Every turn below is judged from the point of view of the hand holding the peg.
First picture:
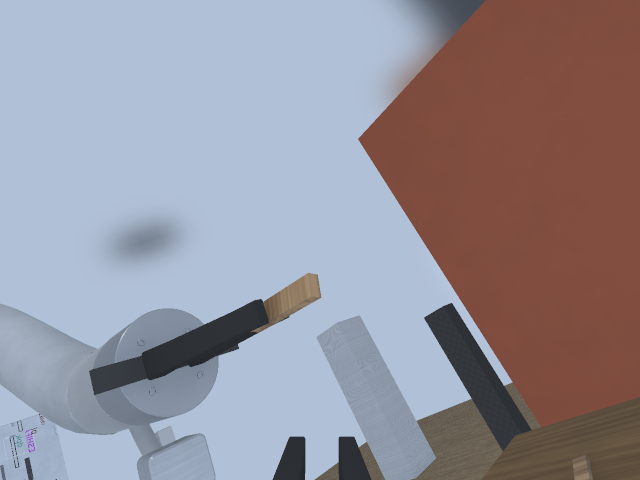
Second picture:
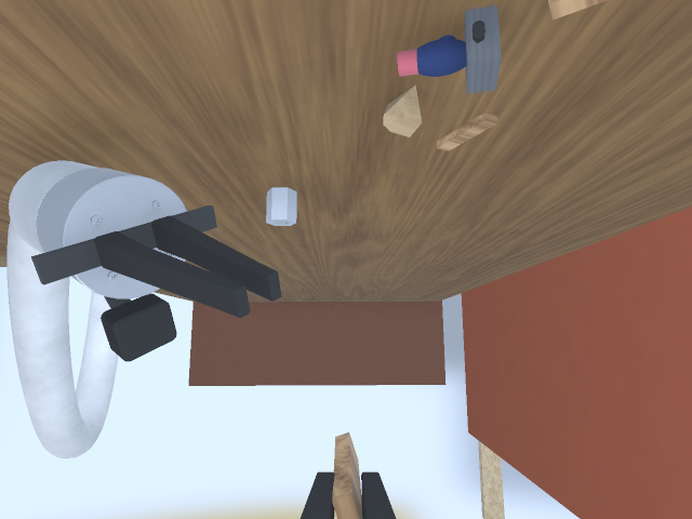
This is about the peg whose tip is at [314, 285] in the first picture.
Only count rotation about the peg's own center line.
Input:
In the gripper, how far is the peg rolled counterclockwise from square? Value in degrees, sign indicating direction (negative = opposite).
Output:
+18
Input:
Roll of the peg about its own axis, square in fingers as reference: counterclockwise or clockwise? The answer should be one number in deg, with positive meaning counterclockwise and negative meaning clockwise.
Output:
+18
